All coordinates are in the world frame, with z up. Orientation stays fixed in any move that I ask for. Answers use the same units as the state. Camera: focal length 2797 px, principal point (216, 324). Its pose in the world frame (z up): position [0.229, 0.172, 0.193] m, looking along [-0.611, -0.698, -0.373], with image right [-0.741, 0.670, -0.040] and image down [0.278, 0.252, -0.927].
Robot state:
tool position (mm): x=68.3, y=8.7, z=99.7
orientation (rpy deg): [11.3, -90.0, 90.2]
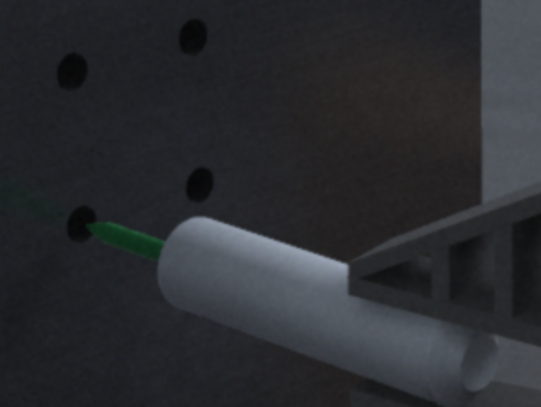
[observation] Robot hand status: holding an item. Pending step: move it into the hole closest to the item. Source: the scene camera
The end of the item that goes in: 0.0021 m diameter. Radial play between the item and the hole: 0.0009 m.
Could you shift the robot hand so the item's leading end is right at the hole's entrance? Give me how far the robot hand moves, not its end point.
x=-0.5, y=-1.4, z=-0.4
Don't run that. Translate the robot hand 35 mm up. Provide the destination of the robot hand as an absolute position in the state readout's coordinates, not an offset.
x=68.3, y=8.7, z=134.7
